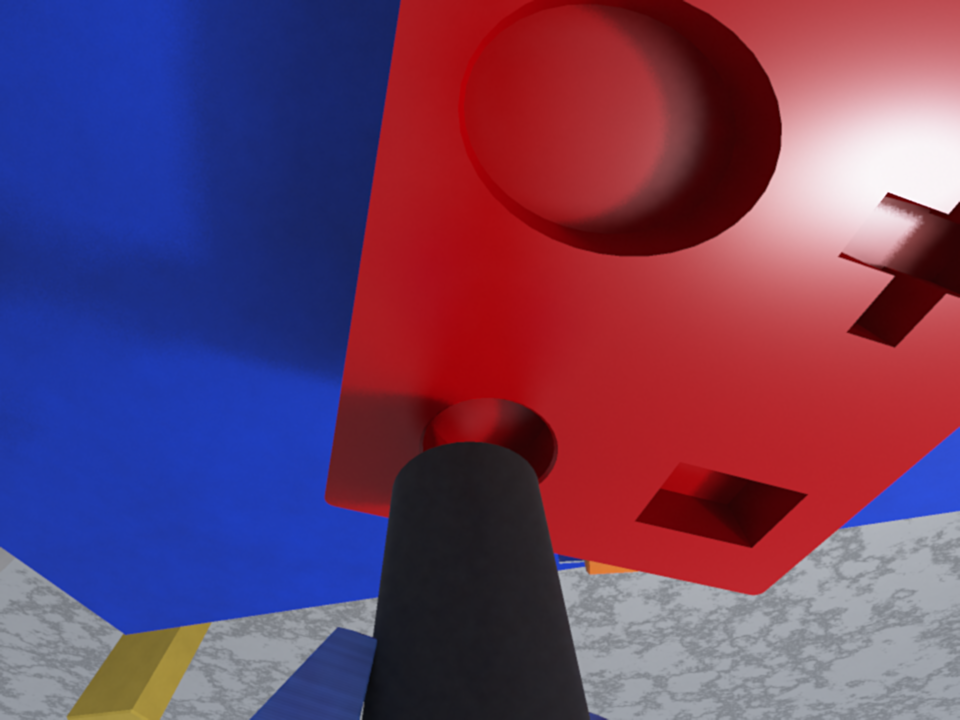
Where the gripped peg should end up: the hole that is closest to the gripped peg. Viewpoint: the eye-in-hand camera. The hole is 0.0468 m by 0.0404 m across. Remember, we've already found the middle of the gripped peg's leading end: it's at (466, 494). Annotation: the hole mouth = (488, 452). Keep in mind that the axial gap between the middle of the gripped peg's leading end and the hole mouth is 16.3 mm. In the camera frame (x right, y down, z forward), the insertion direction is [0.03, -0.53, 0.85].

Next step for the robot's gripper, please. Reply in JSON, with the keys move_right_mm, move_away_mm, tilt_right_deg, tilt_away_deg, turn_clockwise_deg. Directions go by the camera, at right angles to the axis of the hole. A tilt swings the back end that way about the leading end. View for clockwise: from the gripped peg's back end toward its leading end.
{"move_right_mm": 5.8, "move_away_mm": 0.0, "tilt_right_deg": -5, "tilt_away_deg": -2, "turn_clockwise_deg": -7}
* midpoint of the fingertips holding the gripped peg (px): (474, 682)
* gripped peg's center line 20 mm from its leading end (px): (469, 563)
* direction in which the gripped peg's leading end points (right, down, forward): [-0.06, -0.56, 0.83]
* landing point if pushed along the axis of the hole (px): (469, 451)
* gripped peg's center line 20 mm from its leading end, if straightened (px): (461, 562)
